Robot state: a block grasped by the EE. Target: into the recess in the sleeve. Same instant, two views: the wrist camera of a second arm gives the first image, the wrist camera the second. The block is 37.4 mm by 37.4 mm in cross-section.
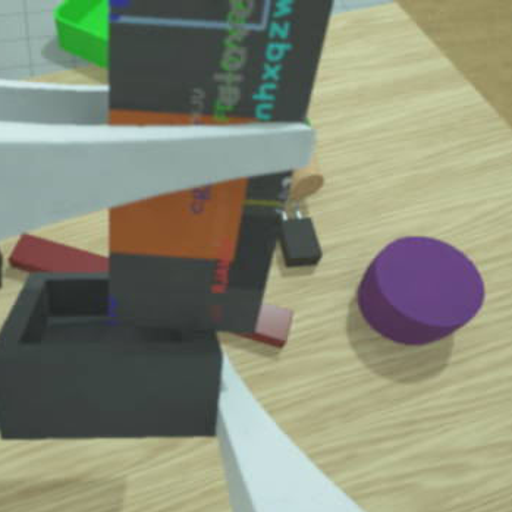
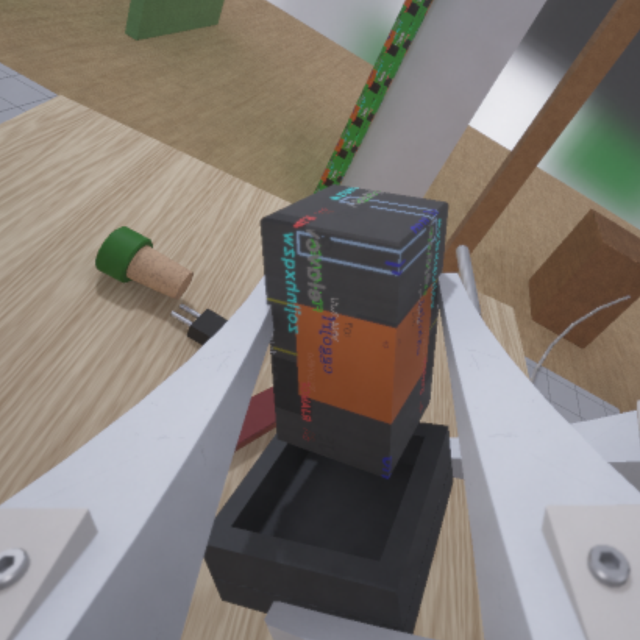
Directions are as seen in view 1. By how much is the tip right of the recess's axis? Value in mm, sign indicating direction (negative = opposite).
20

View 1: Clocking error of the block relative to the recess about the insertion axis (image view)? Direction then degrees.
CW 4 deg

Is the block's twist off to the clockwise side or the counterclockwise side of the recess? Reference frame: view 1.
clockwise

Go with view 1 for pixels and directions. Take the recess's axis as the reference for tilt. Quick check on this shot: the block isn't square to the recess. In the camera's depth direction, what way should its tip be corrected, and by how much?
Toward the camera, 9°

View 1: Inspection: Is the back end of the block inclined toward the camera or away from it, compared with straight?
The back end is inclined 9° toward the camera.

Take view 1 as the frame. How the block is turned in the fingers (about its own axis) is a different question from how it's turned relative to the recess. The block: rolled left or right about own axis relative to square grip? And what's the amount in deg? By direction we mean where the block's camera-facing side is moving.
left, 23 deg
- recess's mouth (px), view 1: (109, 306)
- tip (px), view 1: (180, 292)
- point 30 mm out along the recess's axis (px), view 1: (106, 201)
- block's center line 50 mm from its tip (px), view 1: (201, 100)
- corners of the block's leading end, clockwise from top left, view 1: (123, 259), (236, 266), (251, 334), (111, 324)
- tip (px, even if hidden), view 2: (358, 421)
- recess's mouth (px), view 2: (335, 478)
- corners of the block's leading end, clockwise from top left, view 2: (335, 376), (427, 404), (387, 478), (280, 440)
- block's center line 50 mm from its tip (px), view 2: (360, 284)
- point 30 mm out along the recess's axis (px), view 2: (317, 397)
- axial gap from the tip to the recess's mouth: 4 mm
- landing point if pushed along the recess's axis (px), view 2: (359, 430)
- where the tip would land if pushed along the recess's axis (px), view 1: (180, 305)

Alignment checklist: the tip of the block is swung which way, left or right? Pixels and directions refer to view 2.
left
